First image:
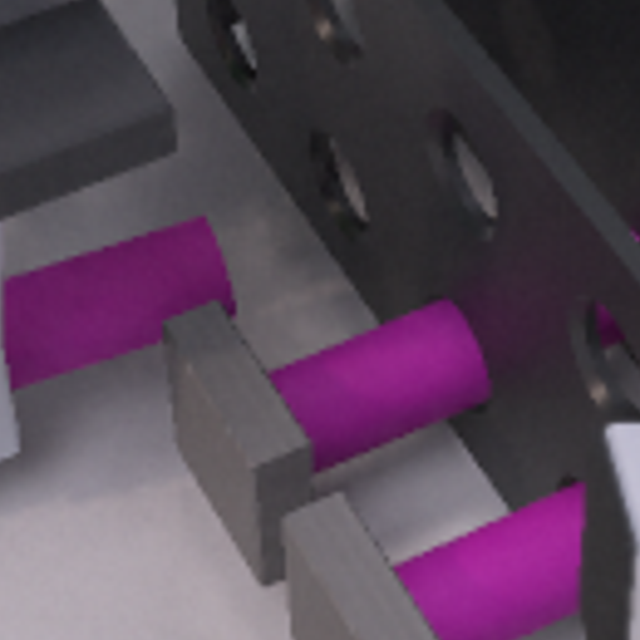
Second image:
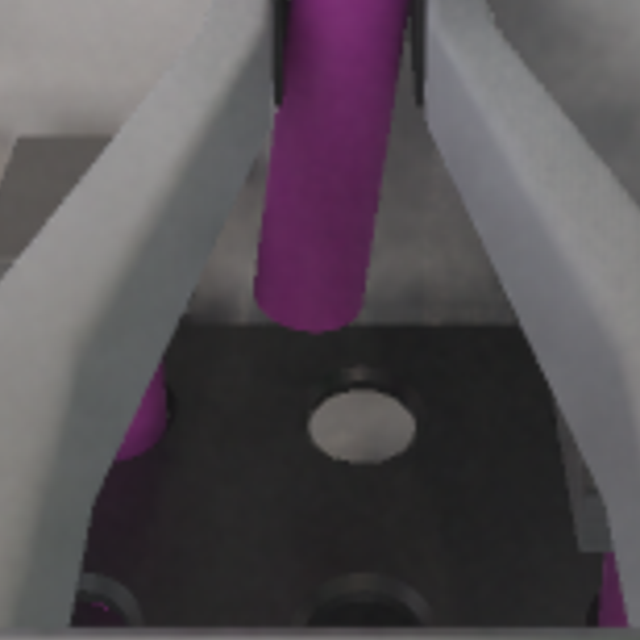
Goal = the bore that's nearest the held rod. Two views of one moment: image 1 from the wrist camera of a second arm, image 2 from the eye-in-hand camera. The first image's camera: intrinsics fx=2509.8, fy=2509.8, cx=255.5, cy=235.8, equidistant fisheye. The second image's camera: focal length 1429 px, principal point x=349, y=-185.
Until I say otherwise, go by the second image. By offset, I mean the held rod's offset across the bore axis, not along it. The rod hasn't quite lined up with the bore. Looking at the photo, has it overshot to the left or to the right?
It has overshot to the left.

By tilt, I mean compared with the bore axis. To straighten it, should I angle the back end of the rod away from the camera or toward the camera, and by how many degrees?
Toward the camera, 3 degrees

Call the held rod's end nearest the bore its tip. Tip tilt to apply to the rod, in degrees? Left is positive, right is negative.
-7°

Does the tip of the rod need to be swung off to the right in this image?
Yes.

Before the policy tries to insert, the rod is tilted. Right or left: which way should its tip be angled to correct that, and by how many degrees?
Right, 7 degrees

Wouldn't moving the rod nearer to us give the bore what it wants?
No

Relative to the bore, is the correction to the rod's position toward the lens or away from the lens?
Away from the lens

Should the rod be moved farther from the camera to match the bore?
Yes
